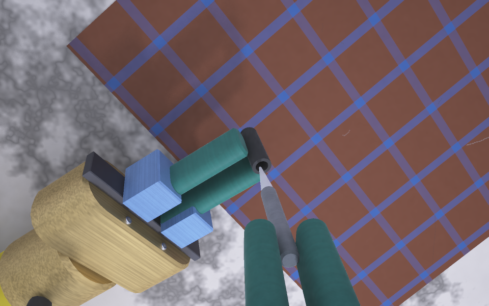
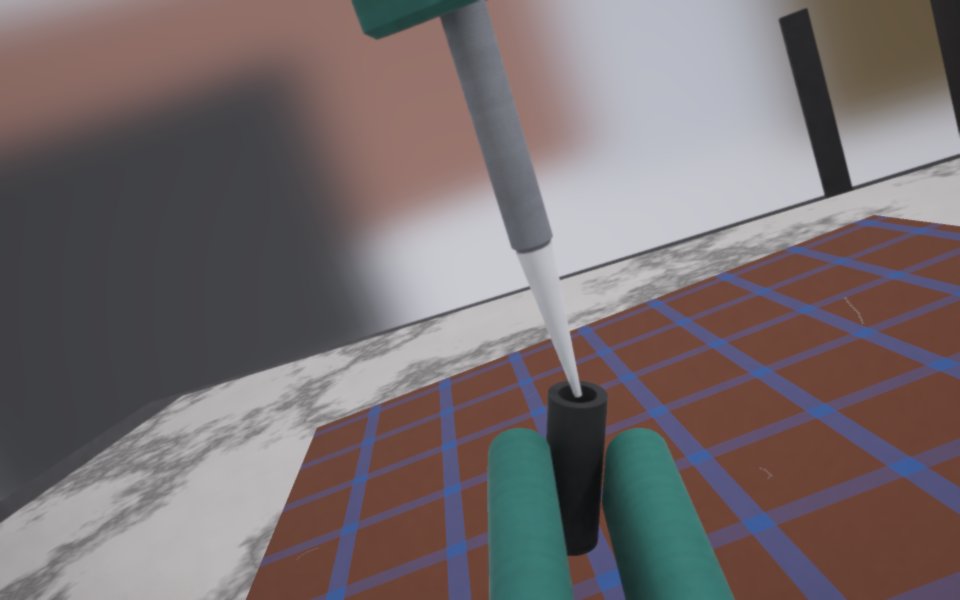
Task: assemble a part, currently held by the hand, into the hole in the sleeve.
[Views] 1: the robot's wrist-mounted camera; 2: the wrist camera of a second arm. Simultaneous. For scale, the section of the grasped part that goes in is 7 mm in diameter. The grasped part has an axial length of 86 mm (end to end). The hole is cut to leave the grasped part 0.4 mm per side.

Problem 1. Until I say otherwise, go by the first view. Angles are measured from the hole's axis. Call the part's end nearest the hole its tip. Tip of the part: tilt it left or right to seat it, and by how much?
Left by 2°

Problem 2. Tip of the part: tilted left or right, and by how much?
Right by 2°
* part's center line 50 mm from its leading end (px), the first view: (274, 210)
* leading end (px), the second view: (578, 395)
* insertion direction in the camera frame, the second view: [0.00, 0.94, 0.34]
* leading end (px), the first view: (260, 167)
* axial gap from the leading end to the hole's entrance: 0.03 cm
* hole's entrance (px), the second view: (577, 393)
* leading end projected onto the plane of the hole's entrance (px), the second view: (578, 396)

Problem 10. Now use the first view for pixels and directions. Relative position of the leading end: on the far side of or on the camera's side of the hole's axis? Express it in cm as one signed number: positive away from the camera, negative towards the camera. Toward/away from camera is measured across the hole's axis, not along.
0.02
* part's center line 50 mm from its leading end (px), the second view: (504, 150)
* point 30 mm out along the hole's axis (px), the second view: (585, 248)
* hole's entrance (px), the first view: (261, 166)
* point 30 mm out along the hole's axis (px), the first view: (276, 201)
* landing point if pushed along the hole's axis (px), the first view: (260, 167)

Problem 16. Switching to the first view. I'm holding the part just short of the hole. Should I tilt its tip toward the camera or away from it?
Toward the camera.

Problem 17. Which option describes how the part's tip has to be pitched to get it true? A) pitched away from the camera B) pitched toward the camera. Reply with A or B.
B
